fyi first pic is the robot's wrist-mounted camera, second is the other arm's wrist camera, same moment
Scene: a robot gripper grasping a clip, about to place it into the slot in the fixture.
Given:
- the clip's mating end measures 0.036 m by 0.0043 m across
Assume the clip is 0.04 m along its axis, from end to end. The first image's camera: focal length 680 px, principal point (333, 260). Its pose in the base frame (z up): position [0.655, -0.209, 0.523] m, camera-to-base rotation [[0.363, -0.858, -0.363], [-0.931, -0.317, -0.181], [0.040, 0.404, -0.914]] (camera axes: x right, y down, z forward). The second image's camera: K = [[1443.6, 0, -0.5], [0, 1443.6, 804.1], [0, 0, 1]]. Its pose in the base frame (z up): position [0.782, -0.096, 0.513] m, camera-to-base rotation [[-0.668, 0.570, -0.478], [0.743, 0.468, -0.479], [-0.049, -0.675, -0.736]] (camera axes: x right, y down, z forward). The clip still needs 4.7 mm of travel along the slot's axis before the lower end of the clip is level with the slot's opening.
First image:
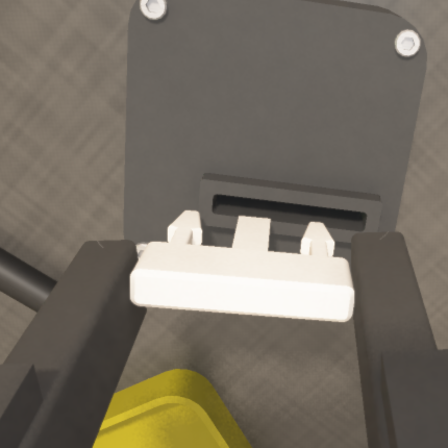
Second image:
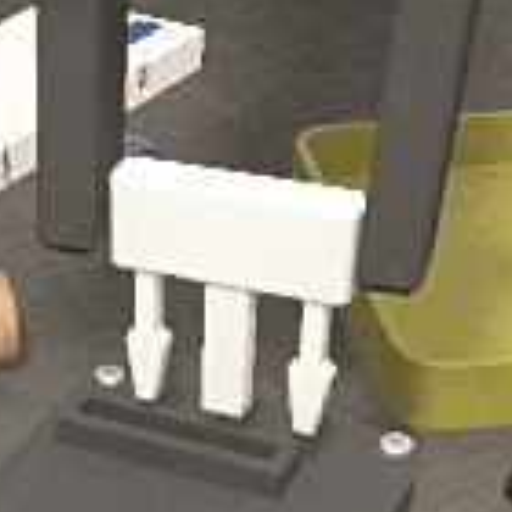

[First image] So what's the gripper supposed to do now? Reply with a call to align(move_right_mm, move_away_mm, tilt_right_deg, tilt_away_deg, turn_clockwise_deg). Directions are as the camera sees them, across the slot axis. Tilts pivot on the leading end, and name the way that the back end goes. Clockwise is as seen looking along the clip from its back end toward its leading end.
align(8.0, -2.4, -1, 2, 1)
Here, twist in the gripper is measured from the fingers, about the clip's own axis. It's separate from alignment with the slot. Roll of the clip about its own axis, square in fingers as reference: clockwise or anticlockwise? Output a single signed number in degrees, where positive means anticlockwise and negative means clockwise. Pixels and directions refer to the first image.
-8
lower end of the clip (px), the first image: (254, 225)
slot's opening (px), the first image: (290, 213)
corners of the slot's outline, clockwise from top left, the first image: (213, 193), (367, 212), (364, 232), (211, 213)
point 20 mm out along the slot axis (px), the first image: (288, 245)
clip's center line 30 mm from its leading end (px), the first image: (246, 276)
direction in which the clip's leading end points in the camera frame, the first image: [-0.06, -0.38, 0.92]
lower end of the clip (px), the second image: (226, 408)
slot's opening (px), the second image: (176, 428)
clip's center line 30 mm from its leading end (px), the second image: (233, 242)
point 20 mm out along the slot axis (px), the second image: (181, 323)
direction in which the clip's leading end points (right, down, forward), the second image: [0.08, 0.66, 0.75]
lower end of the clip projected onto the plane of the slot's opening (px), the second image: (224, 432)
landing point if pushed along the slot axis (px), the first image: (255, 218)
